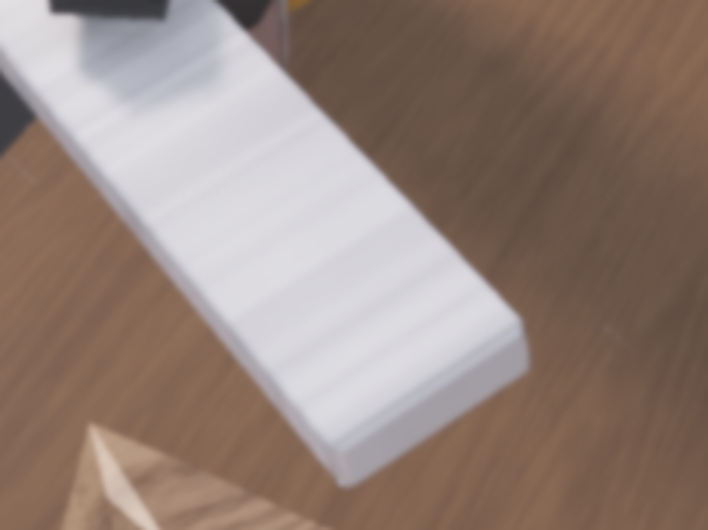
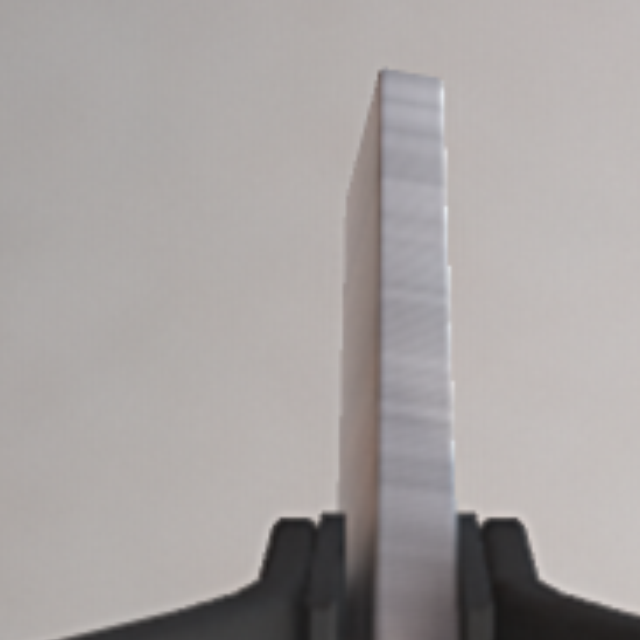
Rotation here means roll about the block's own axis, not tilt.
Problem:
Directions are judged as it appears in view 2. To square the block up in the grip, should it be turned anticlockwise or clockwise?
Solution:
Anticlockwise
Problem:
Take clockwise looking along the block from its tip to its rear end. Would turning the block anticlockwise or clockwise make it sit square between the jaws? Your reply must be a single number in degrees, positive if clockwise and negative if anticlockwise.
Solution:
12
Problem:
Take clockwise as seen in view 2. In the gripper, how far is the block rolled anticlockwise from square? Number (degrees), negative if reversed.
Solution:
-12
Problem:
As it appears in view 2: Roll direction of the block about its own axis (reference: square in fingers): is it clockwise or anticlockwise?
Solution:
Clockwise
